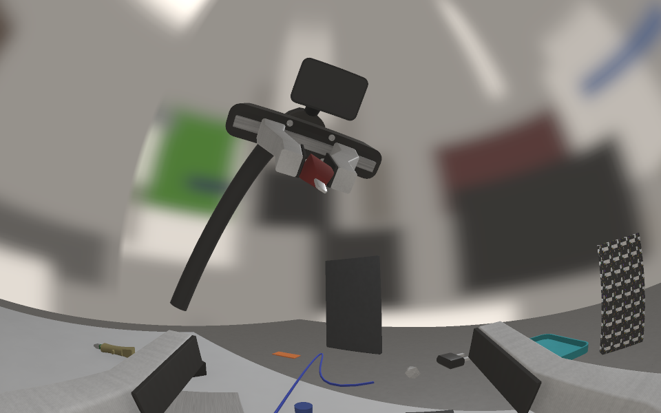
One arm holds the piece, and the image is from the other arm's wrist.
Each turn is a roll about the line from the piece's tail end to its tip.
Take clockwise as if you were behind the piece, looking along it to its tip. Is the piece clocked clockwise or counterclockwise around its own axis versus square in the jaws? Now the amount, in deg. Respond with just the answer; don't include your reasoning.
Counterclockwise, 15.1°
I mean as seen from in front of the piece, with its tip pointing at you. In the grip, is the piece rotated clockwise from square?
Yes
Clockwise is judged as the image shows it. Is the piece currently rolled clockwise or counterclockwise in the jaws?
Clockwise
